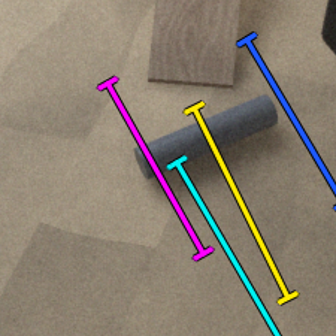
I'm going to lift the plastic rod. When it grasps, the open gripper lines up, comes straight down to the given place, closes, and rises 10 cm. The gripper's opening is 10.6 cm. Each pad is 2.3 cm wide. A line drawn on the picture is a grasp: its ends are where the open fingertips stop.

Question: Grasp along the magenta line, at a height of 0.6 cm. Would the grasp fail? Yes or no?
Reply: No
